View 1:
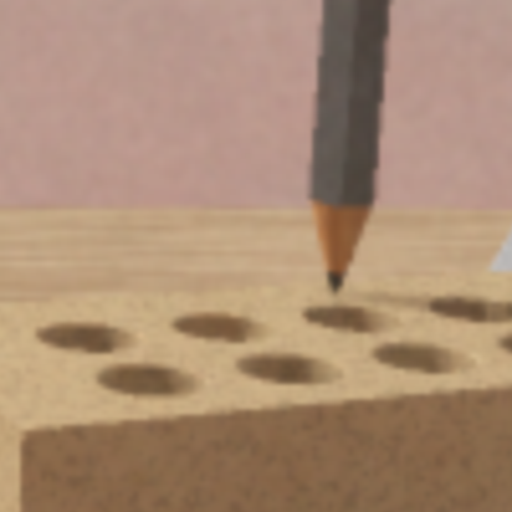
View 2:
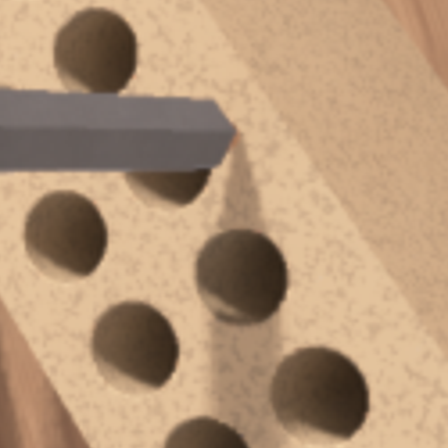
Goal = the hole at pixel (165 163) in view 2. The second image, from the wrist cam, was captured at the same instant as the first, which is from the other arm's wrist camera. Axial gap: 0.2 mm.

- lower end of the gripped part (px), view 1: (334, 293)
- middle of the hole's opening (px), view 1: (354, 317)
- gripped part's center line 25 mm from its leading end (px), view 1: (352, 67)
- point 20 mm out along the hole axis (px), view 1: (368, 131)
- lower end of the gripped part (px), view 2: (238, 135)
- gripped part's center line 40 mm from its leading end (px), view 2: (68, 132)
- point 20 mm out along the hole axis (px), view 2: (82, 163)
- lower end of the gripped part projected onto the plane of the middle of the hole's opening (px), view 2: (239, 135)
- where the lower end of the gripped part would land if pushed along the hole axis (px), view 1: (334, 294)

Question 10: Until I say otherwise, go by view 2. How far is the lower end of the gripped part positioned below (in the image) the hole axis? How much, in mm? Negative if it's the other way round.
-3.2

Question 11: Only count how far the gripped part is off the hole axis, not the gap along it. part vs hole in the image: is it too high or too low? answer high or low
high

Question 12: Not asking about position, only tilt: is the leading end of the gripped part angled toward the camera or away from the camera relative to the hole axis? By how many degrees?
0°

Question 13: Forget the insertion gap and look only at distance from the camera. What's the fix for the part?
Move it away from the camera.

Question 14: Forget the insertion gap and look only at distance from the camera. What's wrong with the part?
Too close to the camera.
